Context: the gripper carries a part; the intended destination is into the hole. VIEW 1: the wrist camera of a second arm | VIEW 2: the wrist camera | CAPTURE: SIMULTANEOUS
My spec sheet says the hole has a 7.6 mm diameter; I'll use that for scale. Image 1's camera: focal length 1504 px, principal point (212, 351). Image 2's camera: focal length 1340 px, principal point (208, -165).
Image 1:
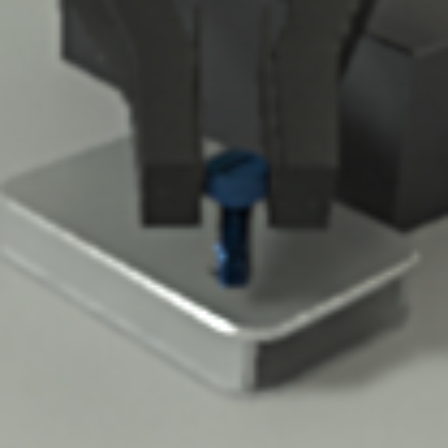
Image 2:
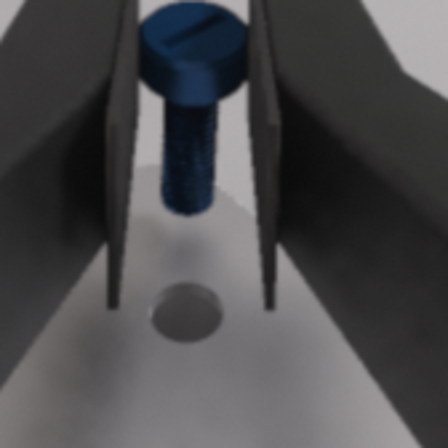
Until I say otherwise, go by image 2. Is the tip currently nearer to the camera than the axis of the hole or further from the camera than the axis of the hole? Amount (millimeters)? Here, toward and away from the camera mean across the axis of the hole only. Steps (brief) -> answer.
Image 2: tip at (187, 198), hole at (186, 312)
Image 1: tip at (233, 281), hole at (228, 268)
Let g be the gap along the axis, d the offset away from image 2's camera, and s the offset to the right in image 2
s ≈ 0.0 mm
In image 2 it looks 11.6 mm out along the axis: 0.63 g + 0.78 d = 11.6
In image 1 it looks -2.0 mm out along the axis: 0.87 g - 0.5 d - 0.04 s = -2.0
Solving: g = 4.3 mm, d = 11.4 mm
Answer: further, 11.4 mm
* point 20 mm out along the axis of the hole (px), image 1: (234, 168)
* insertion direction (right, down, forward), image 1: [-0.04, 0.84, 0.55]
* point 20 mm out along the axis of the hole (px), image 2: (187, 171)
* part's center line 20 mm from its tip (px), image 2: (193, 52)
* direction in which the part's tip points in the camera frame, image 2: [-0.04, 0.87, 0.49]
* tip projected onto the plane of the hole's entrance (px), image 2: (187, 225)
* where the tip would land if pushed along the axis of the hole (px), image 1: (232, 301)
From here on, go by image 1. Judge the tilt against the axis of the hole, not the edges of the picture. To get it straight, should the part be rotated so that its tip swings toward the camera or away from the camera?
Toward the camera
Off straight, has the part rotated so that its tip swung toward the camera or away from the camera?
Away from the camera
